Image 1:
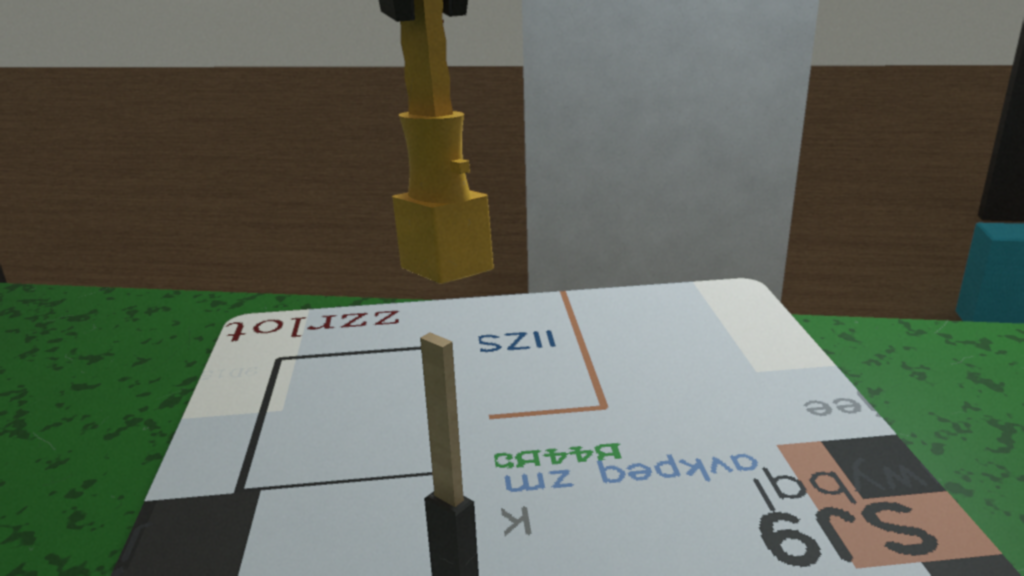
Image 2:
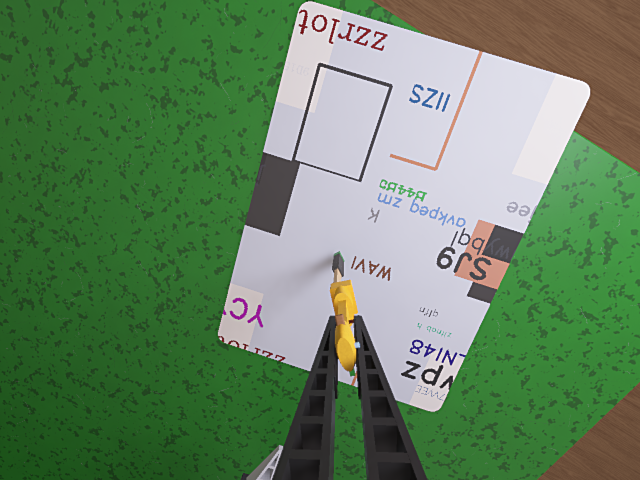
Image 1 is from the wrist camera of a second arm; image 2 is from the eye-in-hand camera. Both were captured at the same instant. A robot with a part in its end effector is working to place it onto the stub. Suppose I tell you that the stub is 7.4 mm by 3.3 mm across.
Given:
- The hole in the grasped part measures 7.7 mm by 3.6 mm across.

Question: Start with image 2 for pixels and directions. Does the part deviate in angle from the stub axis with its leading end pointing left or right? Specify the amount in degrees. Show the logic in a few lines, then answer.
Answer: Leading end at (343, 294)
50 mm back along its center line: (344, 319)
If it were straight, that would be at (343, 332)
The difference has a component of 0.6 px right
At about 1.97 px/mm, that's 0.6 / 1.97 = 0.3 mm
Its rear end leans asin(0.3 / 50) = 0° that way
So: 0°
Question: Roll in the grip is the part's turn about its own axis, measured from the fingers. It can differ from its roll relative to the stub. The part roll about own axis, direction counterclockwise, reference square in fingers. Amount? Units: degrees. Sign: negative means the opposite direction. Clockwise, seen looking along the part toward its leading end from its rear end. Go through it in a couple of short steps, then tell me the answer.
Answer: Across its leading end, its midline runs from (333, 296) to (353, 292)
Square in the fingers, that would run from (333, 294) to (354, 294)
So it's rolled about 10° counterclockwise
So: 10
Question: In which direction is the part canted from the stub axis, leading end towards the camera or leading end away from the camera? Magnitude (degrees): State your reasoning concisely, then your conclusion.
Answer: If it were straight, the part would be seen about 22° from end-on
It's seen about 15° from end-on
Its rear end leans 22 - 15 = 7° towards the camera, so its leading end points away from the camera
So: 7° away
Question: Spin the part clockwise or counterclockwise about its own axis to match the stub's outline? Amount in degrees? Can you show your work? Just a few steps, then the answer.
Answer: Across its leading end, its midline runs from (333, 296) to (353, 292)
Matched to the stub, that would run from (334, 298) to (352, 289)
So it's rolled about 14° clockwise
So: 14° counterclockwise
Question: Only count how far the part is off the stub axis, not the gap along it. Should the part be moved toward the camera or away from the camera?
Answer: away from the camera
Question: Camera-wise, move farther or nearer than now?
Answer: Farther
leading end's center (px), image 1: (446, 268)
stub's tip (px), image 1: (436, 339)
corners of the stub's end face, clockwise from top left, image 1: (419, 337), (429, 332), (452, 341), (442, 347)
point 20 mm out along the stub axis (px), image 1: (429, 260)
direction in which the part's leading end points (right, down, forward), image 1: [0.07, 0.94, 0.32]
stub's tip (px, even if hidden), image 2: (336, 291)
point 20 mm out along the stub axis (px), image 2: (335, 302)
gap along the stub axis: 15.2 mm
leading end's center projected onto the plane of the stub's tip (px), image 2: (343, 286)
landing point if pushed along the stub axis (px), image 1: (450, 326)
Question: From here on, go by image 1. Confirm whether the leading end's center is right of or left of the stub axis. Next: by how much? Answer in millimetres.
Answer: 3.6 mm right
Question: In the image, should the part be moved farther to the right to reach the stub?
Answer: No
